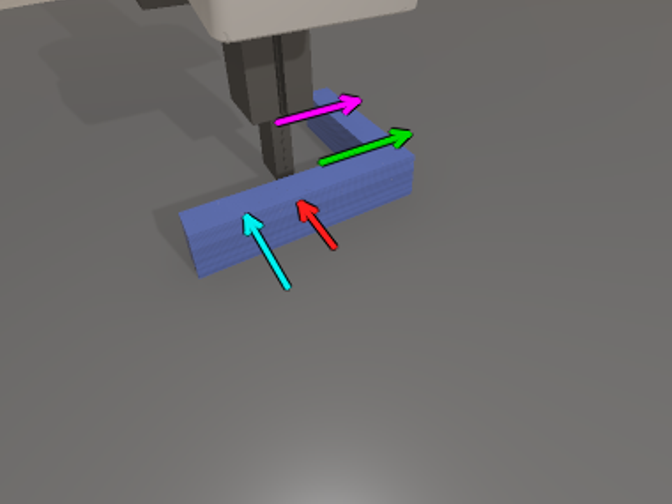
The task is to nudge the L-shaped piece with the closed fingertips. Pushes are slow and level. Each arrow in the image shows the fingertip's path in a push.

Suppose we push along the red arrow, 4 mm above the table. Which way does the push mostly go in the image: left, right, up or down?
up

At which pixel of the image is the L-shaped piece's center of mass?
[326, 169]

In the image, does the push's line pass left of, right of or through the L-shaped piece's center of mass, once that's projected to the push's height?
Left of it

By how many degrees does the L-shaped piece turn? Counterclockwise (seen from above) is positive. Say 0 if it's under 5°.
-14
